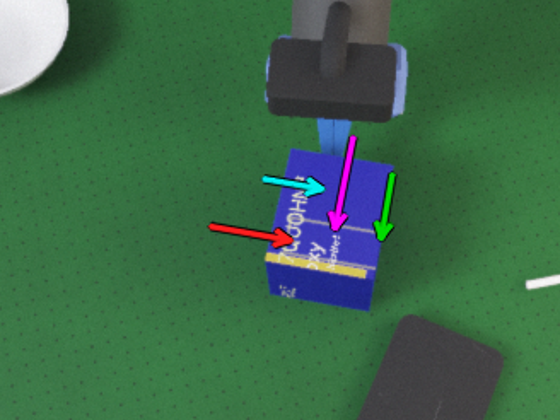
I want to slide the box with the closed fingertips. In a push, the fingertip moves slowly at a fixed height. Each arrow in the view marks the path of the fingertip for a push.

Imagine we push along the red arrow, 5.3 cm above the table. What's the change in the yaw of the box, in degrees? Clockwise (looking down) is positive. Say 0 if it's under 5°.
-7
